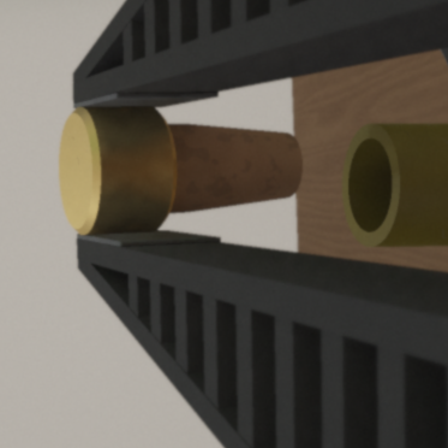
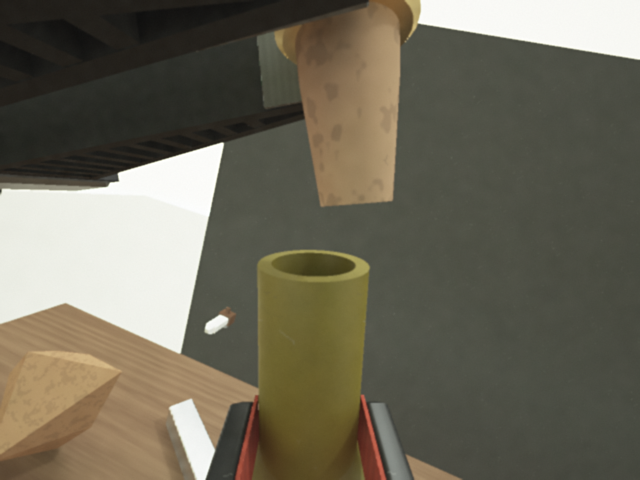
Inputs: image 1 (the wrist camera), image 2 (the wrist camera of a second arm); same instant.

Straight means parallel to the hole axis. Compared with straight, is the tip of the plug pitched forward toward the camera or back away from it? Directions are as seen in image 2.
The tip is pitched forward toward the camera.

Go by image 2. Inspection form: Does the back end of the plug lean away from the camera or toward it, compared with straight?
The back end leans 3° away from the camera.

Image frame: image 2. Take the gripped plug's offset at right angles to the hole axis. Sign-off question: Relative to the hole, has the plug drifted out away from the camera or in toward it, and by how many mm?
In toward the camera, 4.5 mm

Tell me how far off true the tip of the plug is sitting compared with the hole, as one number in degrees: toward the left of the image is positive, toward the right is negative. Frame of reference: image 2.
-7°

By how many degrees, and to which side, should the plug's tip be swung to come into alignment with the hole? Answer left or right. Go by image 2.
7 degrees, left
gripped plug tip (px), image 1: [285, 165]
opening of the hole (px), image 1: [369, 185]
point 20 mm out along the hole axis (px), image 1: [252, 185]
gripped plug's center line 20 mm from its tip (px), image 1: [176, 168]
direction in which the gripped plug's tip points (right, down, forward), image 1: [0.97, -0.04, 0.23]
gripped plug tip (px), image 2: [355, 203]
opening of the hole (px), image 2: [313, 262]
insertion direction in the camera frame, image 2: [-0.03, 0.98, 0.18]
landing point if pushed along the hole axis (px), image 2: [351, 272]
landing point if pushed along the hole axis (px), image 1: [349, 165]

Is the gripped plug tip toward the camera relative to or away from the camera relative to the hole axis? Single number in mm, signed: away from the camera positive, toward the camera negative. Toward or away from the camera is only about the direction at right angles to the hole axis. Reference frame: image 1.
7.4

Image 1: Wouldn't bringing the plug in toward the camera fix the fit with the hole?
Yes
